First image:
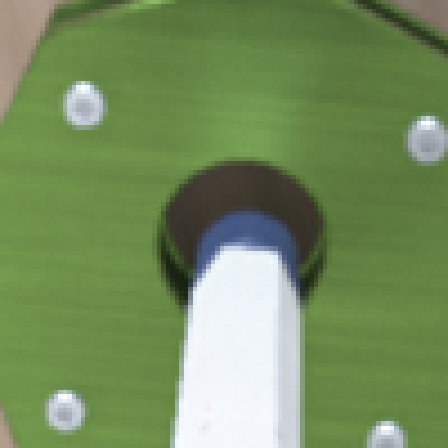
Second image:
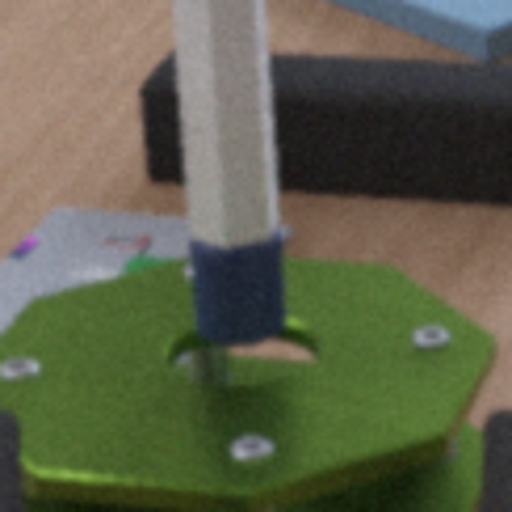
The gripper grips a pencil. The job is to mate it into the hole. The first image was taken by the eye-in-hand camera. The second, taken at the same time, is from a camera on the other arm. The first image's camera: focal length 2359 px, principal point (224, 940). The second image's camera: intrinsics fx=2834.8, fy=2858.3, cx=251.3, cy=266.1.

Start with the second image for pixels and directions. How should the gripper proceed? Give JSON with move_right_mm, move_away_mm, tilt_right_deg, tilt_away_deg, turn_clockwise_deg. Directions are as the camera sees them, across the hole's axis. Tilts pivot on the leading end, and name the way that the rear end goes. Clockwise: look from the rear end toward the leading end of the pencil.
{"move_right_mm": -0.2, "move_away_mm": 0.8, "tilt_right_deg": 0, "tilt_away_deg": 0, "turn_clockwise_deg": 0}
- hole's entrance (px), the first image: (242, 248)
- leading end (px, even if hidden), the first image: (247, 261)
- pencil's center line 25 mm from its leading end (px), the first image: (244, 334)
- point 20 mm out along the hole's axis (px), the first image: (238, 304)
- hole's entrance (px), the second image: (241, 349)
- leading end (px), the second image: (242, 330)
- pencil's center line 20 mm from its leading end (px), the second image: (230, 168)
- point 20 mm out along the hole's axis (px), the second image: (230, 188)
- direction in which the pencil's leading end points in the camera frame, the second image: [0.06, 0.91, 0.41]
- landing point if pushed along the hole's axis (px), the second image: (243, 352)
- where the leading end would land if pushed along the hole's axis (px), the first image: (248, 253)
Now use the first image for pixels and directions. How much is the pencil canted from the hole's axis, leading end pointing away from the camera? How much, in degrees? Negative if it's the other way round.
0.0
